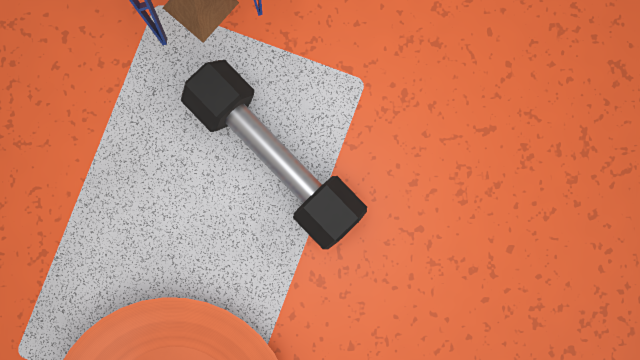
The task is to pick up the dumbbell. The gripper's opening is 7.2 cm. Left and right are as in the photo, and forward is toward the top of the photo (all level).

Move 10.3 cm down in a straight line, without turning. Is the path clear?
No.
